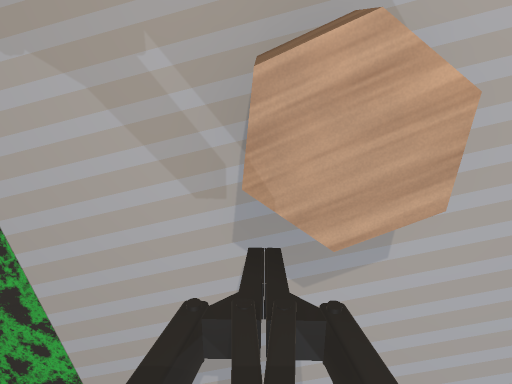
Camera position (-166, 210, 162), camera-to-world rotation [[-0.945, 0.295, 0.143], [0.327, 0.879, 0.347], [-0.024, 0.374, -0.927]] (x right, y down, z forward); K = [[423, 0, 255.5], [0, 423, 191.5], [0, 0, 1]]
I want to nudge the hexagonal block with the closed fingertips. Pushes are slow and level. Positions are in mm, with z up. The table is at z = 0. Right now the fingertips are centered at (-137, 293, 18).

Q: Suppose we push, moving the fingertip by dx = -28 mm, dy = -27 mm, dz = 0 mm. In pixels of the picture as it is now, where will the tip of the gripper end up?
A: (314, 180)

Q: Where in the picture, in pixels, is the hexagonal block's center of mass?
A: (344, 128)

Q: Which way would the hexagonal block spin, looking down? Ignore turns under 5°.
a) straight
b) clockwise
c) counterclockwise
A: a

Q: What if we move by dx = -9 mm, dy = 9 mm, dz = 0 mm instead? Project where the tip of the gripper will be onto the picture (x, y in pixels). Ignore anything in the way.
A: (291, 276)
